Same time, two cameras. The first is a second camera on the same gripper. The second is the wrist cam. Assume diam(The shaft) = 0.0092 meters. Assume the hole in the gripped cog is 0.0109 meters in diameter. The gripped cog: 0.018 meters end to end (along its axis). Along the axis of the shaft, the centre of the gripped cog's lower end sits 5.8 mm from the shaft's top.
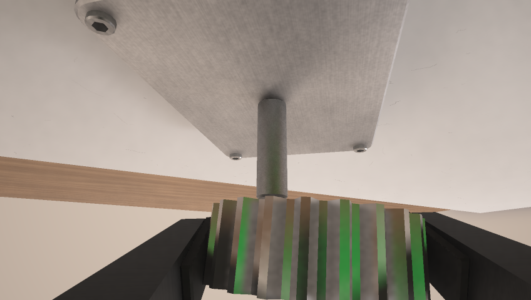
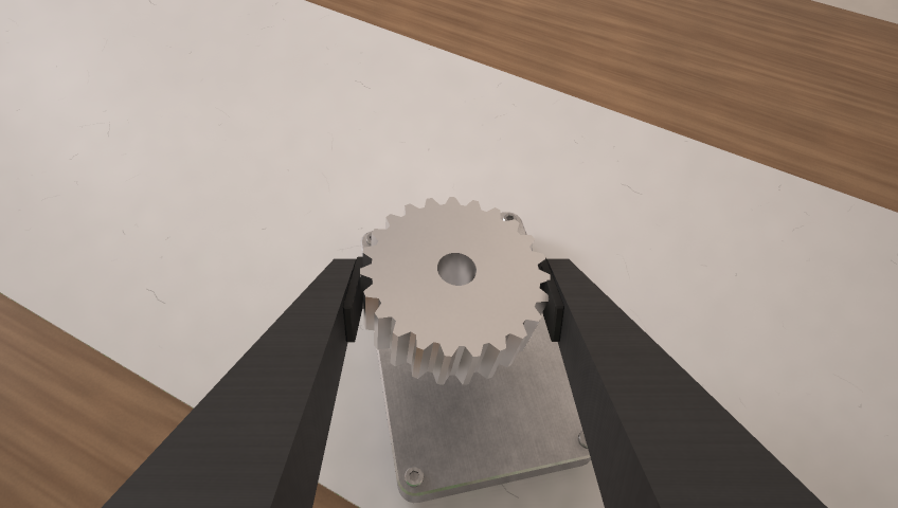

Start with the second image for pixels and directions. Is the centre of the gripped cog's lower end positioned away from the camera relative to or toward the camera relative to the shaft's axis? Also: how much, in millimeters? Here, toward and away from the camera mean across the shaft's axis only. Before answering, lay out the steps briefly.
The second image: leading end at (448, 302), shaft at (481, 289)
The first image: leading end at (312, 215), shaft at (271, 199)
Let g be the gap along the axis, d the offset away from the second image's camera, and s the offset to the right in the second image
s ≈ -9.3 mm
In the second image it looks -5.7 mm out along the axis: 0.52 g + 0.85 d + 0.04 s = -5.7
In the first image it looks 4.2 mm out along the axis: 0.98 g + 0.18 d - 0.03 s = 4.2
Solving: g = 5.8 mm, d = -9.8 mm
Answer: 9.8 mm toward

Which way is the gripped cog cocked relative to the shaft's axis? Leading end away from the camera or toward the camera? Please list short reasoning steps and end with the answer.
If it were straight, the gripped cog would be seen about 30° from end-on
It's seen about 31° from end-on
Its back end leans 31 - 30 = 1° away from the camera, so its leading end points toward the camera
Answer: toward

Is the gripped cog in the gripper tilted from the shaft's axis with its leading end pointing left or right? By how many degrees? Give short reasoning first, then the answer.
Leading end at (448, 302)
10 mm back along its center line: (453, 284)
If it were straight, that would be at (450, 285)
The difference has a component of 2.5 px right
At about 3.49 px/mm, that's 2.5 / 3.49 = 0.7 mm
Its back end leans asin(0.7 / 10) = 4° that way, so its leading end points left
Answer: 4 degrees left

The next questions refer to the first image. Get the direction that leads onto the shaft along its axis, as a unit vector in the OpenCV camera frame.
[0.01, -0.94, 0.33]

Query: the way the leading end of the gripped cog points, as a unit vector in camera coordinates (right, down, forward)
[0.08, -0.95, 0.31]

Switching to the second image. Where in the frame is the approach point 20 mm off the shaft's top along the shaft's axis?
(487, 253)

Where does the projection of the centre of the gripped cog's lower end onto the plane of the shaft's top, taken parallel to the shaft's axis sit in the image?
(447, 311)

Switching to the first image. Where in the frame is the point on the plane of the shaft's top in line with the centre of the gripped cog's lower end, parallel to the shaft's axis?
(312, 193)

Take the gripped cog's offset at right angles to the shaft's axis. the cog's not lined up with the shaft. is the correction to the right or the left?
to the left

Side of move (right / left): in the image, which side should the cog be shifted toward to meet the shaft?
Left
